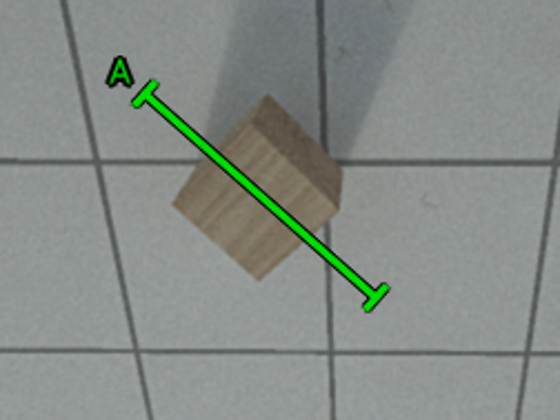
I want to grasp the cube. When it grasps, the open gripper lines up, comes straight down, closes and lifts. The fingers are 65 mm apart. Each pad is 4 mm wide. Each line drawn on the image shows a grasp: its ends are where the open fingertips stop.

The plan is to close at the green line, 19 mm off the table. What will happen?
It's held firmly, and lifts cleanly.
